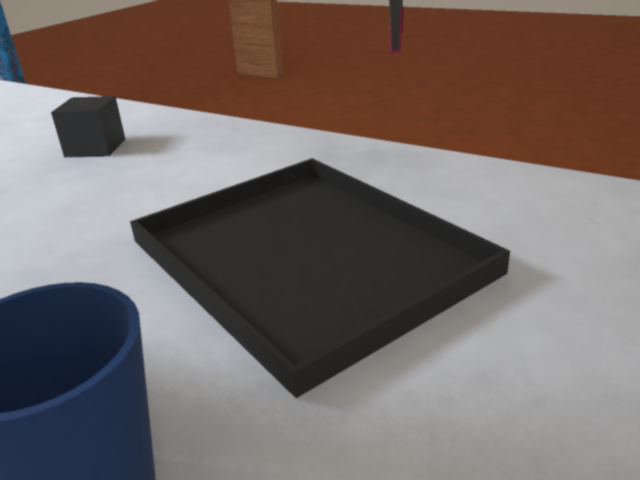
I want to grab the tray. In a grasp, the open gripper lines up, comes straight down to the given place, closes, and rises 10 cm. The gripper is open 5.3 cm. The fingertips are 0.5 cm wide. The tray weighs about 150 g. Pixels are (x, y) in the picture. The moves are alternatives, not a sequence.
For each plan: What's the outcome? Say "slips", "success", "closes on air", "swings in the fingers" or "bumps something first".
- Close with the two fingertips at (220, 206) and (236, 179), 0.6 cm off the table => bumps something first
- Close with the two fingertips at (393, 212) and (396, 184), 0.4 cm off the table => bumps something first
